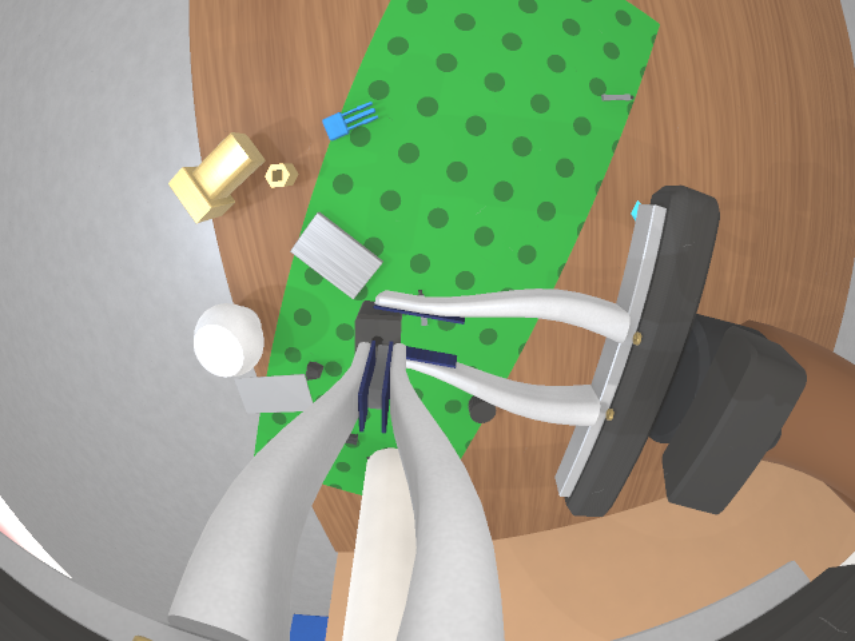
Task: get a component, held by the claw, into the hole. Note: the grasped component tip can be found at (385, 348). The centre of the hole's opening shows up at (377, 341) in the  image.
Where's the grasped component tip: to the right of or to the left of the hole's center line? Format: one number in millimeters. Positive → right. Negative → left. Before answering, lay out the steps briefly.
Tip at (385, 348), hole at (377, 341)
Gap along the axis ≈ 2.9 mm
Pushed straight in, it lands at (385, 345)
Its miss has a component of 8.6 px right
Scale that way ≈ 2.78 px/mm
Offset = 8.6 / 2.78 = 3.1 mm
So: 3.1
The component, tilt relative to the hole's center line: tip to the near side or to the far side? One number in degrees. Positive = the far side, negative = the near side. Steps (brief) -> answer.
If it were straight, the component would be seen about 23° from end-on
It's seen about 23° from end-on
Its back end leans 23 - 23 = 0°
So: 0
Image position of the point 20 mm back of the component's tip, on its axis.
(380, 373)
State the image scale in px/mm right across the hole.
2.8
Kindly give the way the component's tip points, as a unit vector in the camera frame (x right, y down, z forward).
[-0.04, -0.31, 0.95]
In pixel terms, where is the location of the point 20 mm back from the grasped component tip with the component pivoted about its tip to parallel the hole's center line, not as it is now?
(381, 373)
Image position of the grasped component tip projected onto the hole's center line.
(376, 344)
